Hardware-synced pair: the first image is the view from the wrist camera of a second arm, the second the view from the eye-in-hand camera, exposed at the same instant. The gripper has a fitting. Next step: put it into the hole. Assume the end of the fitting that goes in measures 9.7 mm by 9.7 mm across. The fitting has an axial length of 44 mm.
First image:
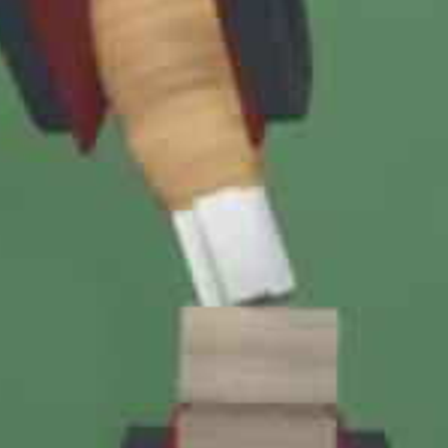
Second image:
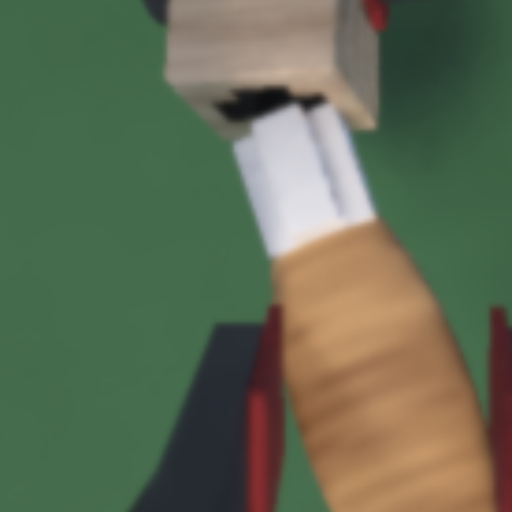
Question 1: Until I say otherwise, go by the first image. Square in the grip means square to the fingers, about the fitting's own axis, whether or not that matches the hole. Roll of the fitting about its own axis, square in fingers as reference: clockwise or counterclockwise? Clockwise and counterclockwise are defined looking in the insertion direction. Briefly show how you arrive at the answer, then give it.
Across its leading end, its midline runs from (210, 320) to (294, 292)
Square in the fingers, that would run from (212, 321) to (293, 290)
So it's rolled about 13° counterclockwise
Final answer: Counterclockwise
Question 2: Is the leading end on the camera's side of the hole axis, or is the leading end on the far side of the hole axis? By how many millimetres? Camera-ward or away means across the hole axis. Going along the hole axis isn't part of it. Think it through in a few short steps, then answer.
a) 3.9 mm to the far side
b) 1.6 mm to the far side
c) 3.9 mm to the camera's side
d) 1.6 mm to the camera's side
The first image: leading end at (252, 306), hole at (260, 320)
The second image: leading end at (288, 131), hole at (274, 108)
Let g be the gap along the axis, d the offset away from the first image's camera, and s the offset to the right in the first image
s ≈ -0.9 mm
In the first image it looks 1.4 mm out along the axis: 0.98 g - 0.17 d = 1.4
In the second image it looks 2.0 mm out along the axis: 0.93 g + 0.34 d + 0.12 s = 2.0
Solving: g = 1.7 mm, d = 1.6 mm
Final answer: b
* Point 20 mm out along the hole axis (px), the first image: (266, 133)
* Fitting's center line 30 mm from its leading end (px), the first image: (164, 46)
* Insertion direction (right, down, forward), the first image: [-0.02, 0.98, -0.17]
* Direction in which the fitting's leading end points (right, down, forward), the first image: [0.32, 0.93, -0.16]
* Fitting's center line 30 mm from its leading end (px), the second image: (398, 442)
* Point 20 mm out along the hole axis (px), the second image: (267, 326)
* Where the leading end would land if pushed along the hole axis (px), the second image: (288, 113)
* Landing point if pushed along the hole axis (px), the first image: (252, 322)
